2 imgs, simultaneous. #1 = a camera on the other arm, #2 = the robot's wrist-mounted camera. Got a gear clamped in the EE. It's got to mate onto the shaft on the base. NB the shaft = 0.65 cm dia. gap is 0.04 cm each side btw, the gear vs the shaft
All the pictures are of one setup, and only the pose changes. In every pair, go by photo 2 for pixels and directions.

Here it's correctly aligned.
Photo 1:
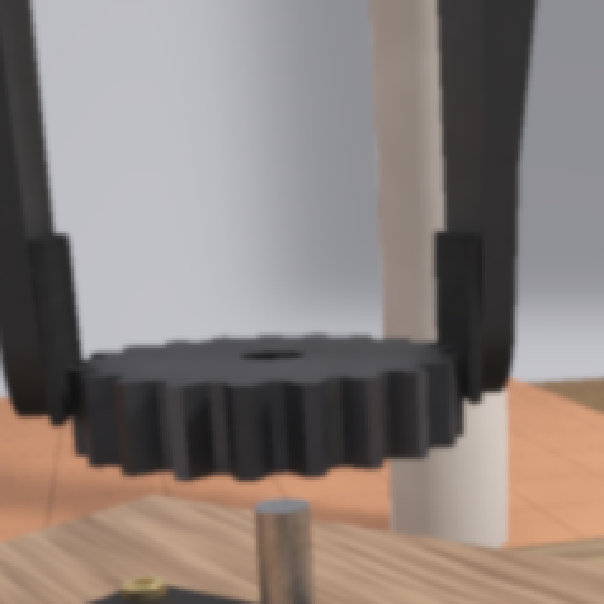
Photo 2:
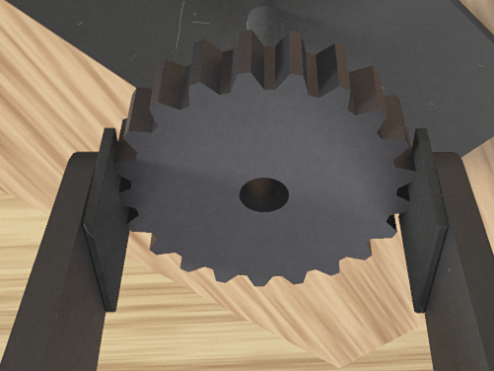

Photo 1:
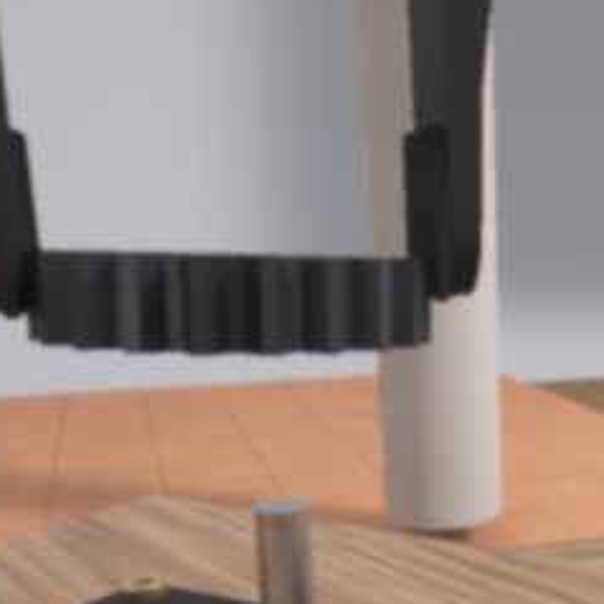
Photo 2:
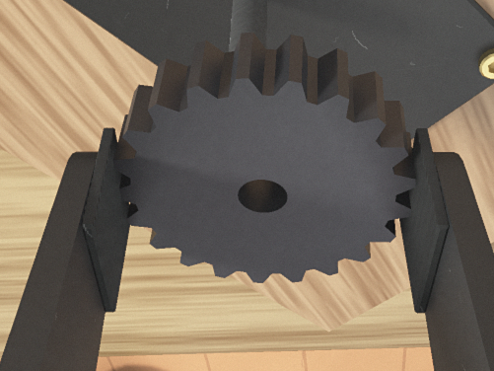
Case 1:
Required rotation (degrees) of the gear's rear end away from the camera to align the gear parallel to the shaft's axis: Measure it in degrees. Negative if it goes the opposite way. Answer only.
-2
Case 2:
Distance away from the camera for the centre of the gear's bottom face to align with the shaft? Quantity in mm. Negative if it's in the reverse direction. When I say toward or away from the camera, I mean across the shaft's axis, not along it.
-1
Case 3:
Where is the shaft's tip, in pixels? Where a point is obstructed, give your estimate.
(247, 65)
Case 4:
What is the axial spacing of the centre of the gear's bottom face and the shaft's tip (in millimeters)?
20 mm
